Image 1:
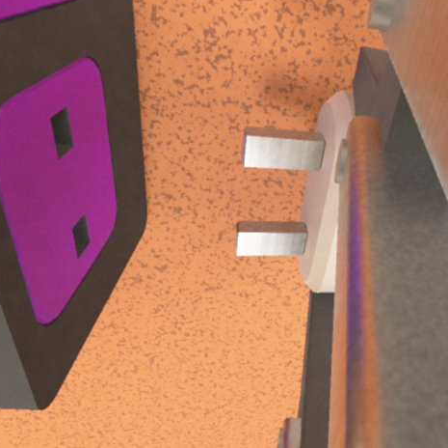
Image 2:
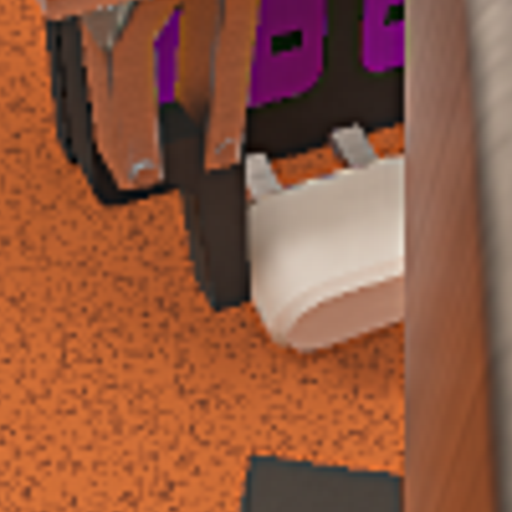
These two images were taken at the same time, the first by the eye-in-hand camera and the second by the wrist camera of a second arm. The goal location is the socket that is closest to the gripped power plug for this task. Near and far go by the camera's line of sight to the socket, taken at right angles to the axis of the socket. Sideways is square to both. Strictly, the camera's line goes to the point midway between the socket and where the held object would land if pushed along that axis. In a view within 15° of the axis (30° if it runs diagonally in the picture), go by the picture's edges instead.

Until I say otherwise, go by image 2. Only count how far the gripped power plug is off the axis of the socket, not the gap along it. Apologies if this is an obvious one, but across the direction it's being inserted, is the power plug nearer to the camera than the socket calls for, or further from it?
further
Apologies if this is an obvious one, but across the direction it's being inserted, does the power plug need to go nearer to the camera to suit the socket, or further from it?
nearer
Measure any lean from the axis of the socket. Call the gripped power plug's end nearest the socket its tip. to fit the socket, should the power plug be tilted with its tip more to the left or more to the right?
left
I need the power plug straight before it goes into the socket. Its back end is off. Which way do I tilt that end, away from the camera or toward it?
Toward the camera.
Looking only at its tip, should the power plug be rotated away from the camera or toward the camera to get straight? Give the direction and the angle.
Away from the camera, 7.8°
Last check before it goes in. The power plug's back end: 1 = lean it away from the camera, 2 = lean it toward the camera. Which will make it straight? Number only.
2
